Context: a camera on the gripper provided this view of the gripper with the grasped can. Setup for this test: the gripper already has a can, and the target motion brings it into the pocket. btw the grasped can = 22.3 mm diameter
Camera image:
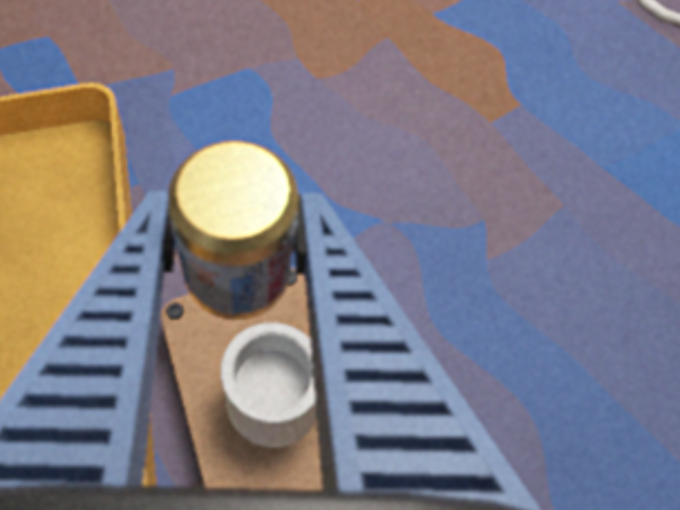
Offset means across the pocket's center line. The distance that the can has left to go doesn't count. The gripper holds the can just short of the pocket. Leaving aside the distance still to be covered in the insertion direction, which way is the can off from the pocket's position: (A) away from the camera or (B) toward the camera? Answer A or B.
B
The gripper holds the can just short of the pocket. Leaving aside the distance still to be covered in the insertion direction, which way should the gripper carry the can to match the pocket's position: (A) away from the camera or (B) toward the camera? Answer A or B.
A
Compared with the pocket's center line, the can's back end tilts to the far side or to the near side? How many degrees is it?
6° to the near side
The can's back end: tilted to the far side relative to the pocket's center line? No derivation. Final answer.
no
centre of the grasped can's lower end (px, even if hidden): [236, 273]
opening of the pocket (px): [272, 369]
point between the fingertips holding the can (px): [234, 204]
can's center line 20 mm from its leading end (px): [234, 228]
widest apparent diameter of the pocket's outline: 79 px
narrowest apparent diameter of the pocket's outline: 75 px
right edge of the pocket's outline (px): [311, 368]
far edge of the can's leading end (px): [235, 234]
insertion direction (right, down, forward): [0.07, 0.62, 0.78]
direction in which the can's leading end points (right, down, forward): [0.05, 0.53, 0.84]
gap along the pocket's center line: 73.0 mm
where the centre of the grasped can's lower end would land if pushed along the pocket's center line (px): [248, 397]
